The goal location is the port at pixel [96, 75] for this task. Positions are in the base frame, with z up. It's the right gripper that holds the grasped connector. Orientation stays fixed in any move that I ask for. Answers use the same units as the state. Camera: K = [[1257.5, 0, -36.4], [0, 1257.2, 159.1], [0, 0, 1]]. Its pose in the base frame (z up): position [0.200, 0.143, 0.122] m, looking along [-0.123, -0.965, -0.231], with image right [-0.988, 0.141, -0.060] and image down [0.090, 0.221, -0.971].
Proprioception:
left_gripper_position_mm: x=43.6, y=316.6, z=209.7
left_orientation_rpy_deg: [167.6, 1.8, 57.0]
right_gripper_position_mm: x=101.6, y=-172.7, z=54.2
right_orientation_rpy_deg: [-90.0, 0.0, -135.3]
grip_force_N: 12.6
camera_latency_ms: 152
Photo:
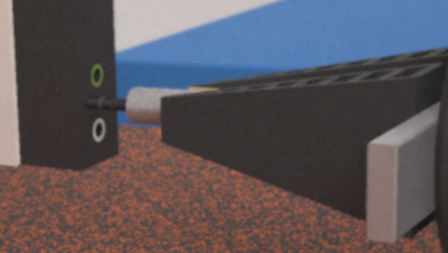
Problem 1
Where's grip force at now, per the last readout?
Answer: 12.6 N
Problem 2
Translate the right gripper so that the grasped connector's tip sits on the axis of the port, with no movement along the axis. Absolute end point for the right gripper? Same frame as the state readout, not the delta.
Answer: x=93.3, y=-181.1, z=59.5
